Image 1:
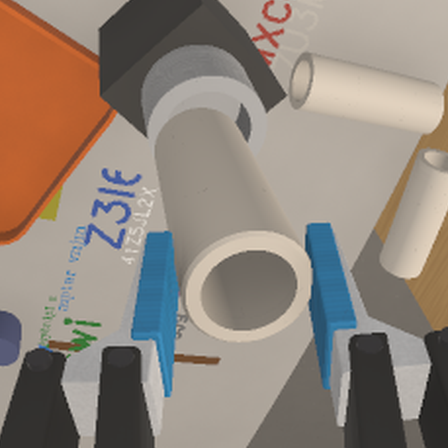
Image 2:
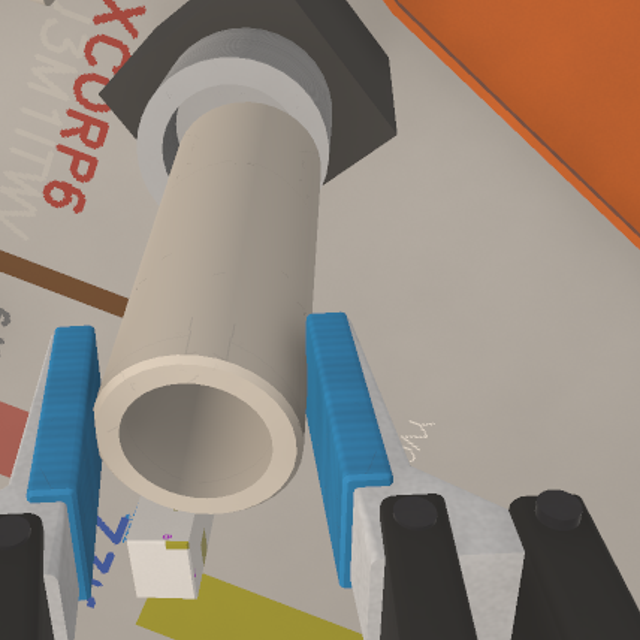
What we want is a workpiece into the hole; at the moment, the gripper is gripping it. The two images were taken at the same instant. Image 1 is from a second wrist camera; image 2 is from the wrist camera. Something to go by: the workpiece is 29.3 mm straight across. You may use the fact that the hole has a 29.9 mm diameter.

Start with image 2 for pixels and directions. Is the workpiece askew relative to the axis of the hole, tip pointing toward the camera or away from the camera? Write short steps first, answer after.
Tip at [247, 168]
50 mm back along its center line: [219, 315]
If it were straight, that would be at [215, 277]
The difference has a component of 37.1 px away from the camera
At about 5.56 px/mm, that's 37.1 / 5.56 = 6.7 mm
Its back end leans asin(6.7 / 50) = 8° that way, so its tip points toward the camera
=> Toward

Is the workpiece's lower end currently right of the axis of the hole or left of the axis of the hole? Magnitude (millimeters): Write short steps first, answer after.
Tip at [247, 168], hole at [231, 152]
Gap along the axis ≈ 10.8 mm
Pushed straight in, it lands at [253, 151]
Its miss has a component of 20.1 px right
Scale that way ≈ 4.71 px/mm
Offset = 20.1 / 4.71 = 4.3 mm
=> Right, 4.3 mm

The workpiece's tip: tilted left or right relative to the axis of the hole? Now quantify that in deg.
Left, 3°

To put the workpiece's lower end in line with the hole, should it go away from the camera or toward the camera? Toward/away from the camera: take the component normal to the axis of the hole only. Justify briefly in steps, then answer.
Image 2: tip at [247, 168], hole at [231, 152]
Image 1: tip at [199, 150], hole at [208, 131]
Let g be the gap along the axis, d the offset away from image 2's camera, and s the offset to the right in image 2
s ≈ 4.3 mm
In image 2 it looks 1.8 mm out along the axis: 0.34 g + 0.94 d - 0.03 s = 1.8
In image 1 it looks 5.0 mm out along the axis: 0.51 g - 0.74 d - 0.45 s = 5.0
Solving: g = 10.9 mm, d = -1.9 mm
=> Away

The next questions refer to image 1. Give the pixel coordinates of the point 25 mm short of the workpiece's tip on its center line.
[211, 183]

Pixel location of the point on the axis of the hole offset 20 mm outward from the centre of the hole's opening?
[218, 162]

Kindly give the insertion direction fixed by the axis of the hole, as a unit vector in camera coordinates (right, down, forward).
[-0.18, -0.55, 0.82]

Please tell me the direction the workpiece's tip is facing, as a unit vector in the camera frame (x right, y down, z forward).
[-0.17, -0.43, 0.89]

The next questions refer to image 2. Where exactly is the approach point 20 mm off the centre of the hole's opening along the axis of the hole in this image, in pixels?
[219, 186]

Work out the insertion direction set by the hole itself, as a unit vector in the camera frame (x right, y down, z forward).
[0.17, -0.41, 0.89]

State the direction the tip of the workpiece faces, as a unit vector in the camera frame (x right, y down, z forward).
[0.15, -0.54, 0.83]

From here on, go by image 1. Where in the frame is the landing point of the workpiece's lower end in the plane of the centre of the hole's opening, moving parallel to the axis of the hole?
[194, 134]

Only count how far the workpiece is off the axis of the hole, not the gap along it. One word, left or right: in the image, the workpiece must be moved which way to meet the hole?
right

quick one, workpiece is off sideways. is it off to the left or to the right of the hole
to the left
